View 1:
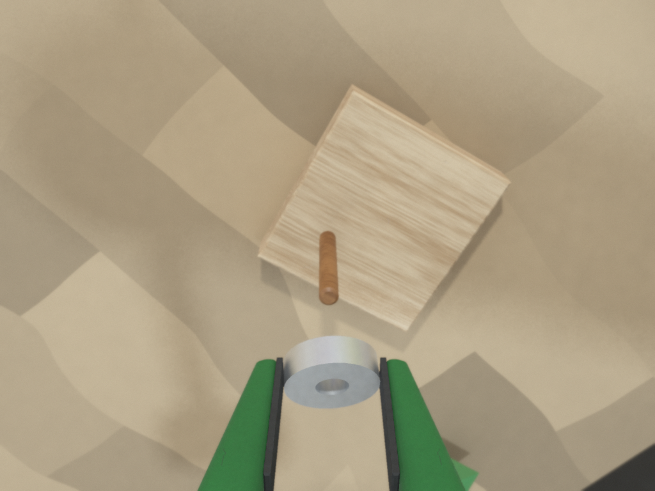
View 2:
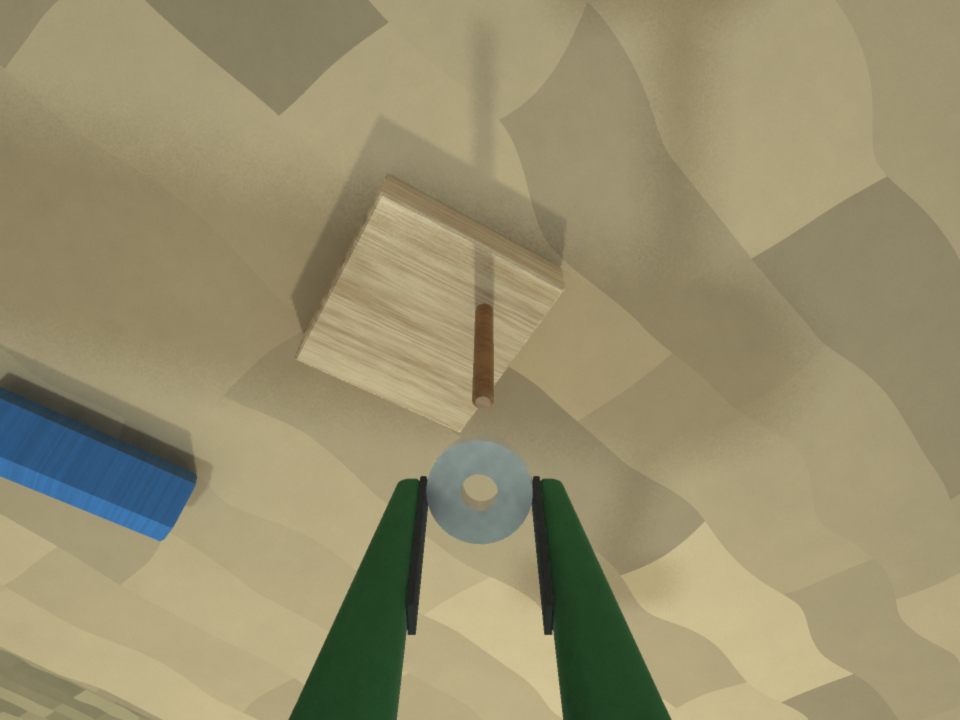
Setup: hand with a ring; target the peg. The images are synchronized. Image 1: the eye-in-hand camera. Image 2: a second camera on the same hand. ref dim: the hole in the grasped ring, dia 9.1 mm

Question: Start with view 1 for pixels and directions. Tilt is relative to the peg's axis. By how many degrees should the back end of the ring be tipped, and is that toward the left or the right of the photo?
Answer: 3°, toward the left.

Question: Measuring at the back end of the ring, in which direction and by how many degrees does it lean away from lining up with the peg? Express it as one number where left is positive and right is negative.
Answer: -3°

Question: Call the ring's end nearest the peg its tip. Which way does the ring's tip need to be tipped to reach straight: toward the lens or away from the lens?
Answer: Away from the lens, by 29°.

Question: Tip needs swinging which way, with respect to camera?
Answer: Away from the camera.

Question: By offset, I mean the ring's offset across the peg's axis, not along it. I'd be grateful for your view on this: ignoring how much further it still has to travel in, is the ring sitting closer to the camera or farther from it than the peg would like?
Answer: farther

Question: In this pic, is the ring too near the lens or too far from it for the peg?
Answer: Too far
